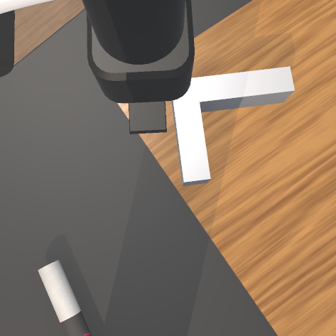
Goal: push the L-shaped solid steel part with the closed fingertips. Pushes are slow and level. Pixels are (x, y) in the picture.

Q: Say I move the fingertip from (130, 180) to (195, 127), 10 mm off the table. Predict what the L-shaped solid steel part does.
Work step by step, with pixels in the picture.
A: In the picture, it goes mostly right.
The center of mass is at (214, 112).
The push's line passes through the center of mass.
Pushing right, through the center of mass, slides it with almost no turn.
Answer: It slides along with almost no turn.
